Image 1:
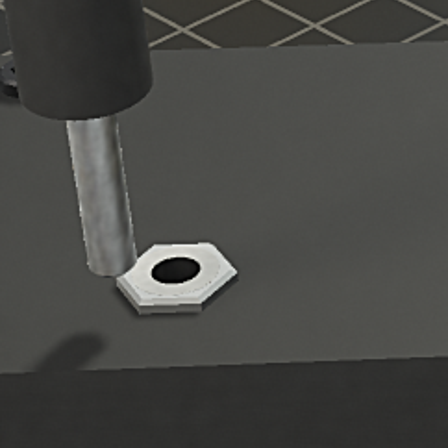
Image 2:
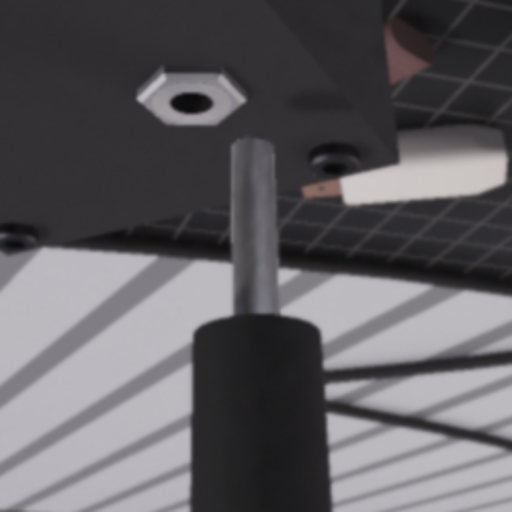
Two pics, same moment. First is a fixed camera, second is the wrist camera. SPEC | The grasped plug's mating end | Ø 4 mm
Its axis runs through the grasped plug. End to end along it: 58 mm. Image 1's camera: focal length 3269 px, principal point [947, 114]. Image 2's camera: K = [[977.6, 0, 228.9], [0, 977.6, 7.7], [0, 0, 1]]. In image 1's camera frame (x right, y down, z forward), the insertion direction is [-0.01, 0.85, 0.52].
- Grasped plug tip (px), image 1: [113, 268]
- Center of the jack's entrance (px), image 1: [175, 270]
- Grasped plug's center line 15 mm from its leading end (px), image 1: [90, 117]
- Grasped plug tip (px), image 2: [252, 142]
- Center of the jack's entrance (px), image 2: [191, 103]
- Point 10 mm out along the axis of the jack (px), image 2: [190, 200]
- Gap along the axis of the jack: 3 mm
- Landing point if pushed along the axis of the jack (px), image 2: [251, 112]
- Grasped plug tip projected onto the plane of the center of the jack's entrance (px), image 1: [118, 300]
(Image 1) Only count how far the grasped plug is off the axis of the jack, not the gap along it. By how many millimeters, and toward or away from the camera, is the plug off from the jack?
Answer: 3 mm toward the camera.
